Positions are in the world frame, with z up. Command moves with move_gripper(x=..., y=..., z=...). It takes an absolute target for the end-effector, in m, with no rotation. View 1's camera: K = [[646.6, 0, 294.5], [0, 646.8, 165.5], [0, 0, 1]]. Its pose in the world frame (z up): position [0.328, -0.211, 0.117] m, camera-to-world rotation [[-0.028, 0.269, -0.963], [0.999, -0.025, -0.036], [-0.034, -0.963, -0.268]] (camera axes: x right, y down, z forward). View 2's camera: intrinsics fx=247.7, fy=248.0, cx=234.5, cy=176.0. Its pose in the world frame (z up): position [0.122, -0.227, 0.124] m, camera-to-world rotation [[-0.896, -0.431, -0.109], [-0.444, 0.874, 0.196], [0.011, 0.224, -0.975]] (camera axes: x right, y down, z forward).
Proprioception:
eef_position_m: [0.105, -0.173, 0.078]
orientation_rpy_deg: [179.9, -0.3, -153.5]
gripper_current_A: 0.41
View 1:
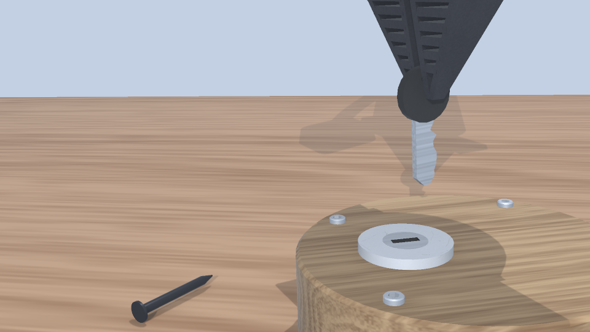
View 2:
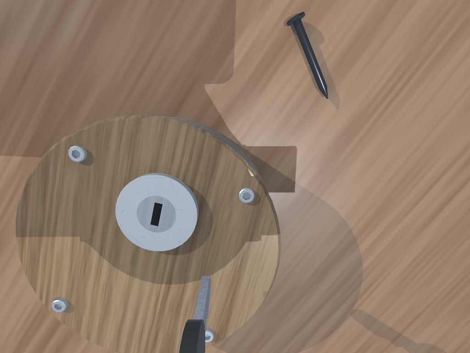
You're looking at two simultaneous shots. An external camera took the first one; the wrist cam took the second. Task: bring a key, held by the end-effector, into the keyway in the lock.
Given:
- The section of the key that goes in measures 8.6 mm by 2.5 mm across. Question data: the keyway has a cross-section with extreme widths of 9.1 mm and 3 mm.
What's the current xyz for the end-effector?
[0.105, -0.173, 0.078]
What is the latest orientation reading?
[179.9, -0.3, -153.5]
